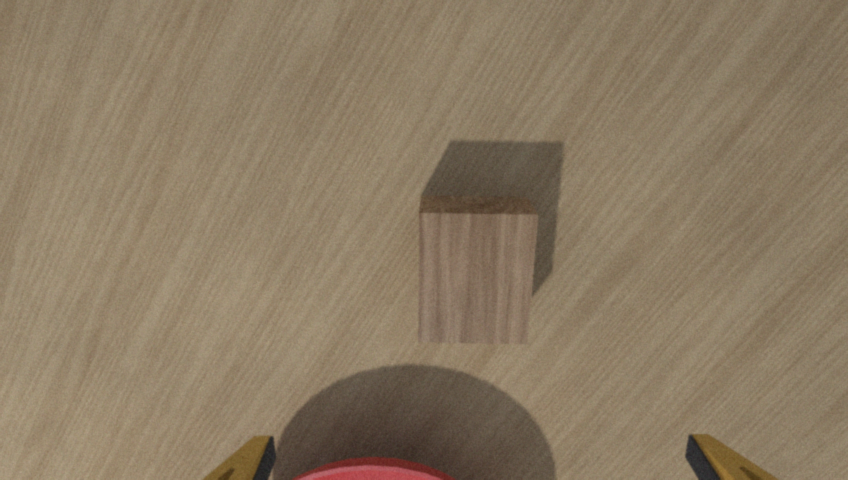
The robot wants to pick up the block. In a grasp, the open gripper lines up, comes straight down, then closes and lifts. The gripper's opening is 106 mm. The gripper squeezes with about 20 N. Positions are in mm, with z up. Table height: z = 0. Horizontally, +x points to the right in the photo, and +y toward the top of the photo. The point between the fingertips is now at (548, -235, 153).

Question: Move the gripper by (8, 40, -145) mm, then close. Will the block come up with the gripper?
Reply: No.

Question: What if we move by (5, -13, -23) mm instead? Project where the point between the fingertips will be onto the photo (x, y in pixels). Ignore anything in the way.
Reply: (487, 428)

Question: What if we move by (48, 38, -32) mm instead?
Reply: (640, 264)

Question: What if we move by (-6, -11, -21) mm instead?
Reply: (453, 429)

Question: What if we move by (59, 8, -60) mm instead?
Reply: (632, 314)

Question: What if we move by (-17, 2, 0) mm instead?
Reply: (414, 438)

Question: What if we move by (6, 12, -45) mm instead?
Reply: (488, 322)
